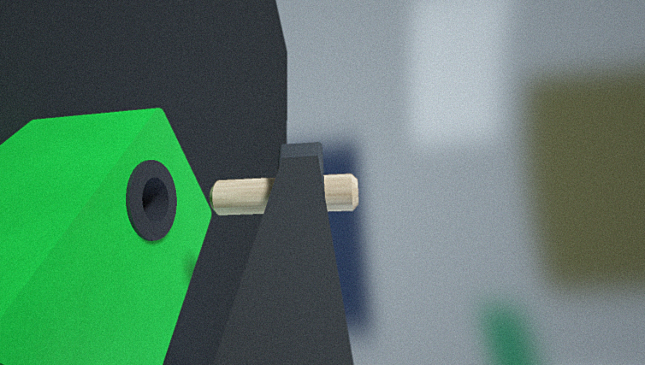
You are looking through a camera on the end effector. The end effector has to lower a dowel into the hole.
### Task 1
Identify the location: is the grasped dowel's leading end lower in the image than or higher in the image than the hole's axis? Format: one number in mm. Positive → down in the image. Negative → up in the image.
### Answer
0.5
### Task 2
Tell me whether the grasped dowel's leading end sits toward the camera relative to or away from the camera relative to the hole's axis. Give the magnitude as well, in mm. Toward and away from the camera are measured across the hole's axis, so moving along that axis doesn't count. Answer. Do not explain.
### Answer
1.9 mm away
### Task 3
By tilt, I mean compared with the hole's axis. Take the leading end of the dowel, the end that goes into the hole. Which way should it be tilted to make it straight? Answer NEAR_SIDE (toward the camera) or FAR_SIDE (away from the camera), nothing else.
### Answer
NEAR_SIDE
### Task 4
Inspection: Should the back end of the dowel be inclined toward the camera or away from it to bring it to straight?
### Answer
The back end should be inclined 2° away from the camera.
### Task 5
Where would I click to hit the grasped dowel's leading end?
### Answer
(214,197)
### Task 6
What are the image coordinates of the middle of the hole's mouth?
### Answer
(156,199)
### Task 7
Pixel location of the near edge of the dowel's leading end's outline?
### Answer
(209,198)
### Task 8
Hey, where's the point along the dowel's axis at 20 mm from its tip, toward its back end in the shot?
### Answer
(282,195)
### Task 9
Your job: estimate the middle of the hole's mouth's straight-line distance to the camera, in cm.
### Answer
9.9 cm
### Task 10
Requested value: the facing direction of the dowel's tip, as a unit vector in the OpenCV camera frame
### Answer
[-0.99, 0.05, 0.14]
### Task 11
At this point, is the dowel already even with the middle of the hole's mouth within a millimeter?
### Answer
No
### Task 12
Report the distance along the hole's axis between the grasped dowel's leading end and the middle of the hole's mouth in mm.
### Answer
16.7 mm
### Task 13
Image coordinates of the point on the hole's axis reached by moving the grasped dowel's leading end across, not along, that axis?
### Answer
(212,196)
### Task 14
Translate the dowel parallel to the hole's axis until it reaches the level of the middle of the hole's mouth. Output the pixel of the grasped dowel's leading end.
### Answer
(160,201)
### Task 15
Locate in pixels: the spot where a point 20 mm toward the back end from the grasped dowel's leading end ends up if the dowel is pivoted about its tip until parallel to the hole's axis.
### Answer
(283,193)
